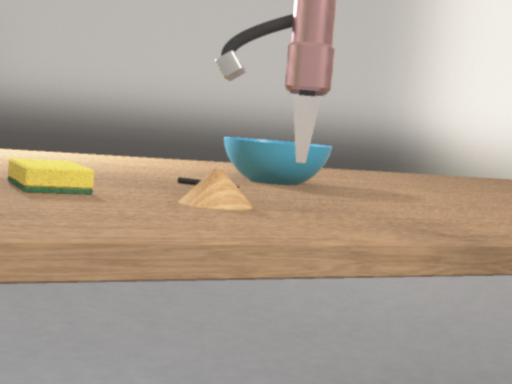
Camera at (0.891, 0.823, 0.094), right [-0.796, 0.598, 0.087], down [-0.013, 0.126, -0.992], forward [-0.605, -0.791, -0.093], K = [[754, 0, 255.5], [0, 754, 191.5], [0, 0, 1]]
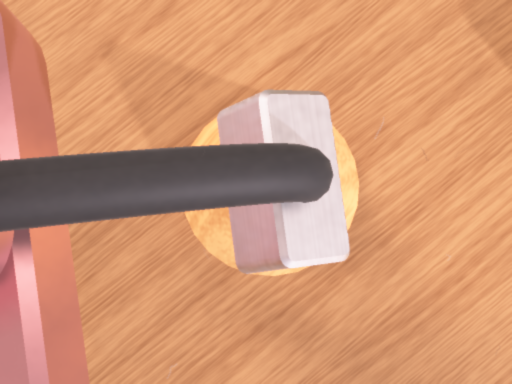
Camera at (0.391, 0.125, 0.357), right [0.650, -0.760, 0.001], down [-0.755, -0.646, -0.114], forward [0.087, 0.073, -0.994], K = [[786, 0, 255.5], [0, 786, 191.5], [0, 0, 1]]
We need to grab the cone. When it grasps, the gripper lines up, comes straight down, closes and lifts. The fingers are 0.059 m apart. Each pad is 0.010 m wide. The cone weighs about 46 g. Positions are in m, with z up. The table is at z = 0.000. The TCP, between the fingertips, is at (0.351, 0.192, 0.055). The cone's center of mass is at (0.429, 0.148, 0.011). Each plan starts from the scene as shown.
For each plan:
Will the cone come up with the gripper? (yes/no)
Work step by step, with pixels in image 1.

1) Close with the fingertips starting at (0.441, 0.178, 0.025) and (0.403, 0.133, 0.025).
Open fingertips: (223, 184) and (229, 180)
Their height above the table: 0.025 m
Way in: clear.
The fingers overlap it by 0.014 m from their tips.
They meet a corner or a slope.
That's too steep for friction to hold.
Answer: no

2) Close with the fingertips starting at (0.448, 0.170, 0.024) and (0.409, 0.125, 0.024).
Open fingertips: (214, 184) and (220, 180)
Their height above the table: 0.024 m
Way in: clear.
The fingers overlap it by 0.016 m from their tips.
They meet a corner or a slope.
That's too steep for friction to hold.
Answer: no
